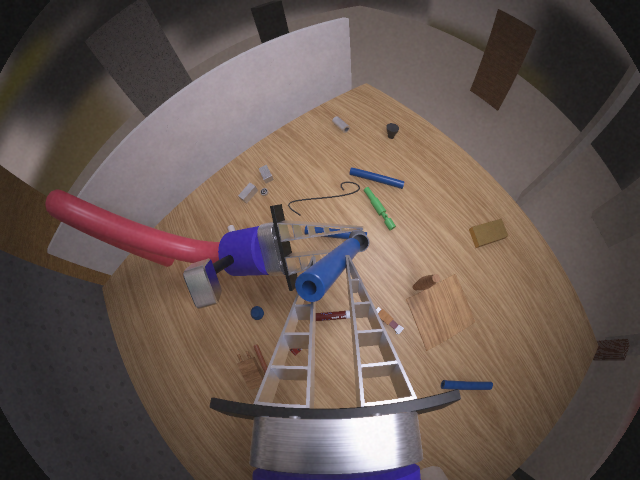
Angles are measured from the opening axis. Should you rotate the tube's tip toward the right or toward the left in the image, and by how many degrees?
Toward the left, 14.1°

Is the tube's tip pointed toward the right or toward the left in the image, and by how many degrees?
Toward the right, 14.1°

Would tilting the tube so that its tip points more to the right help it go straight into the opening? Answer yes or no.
no

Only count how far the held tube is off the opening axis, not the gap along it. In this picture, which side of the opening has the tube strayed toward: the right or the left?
It has strayed toward the left.

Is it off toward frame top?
No

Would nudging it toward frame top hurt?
No
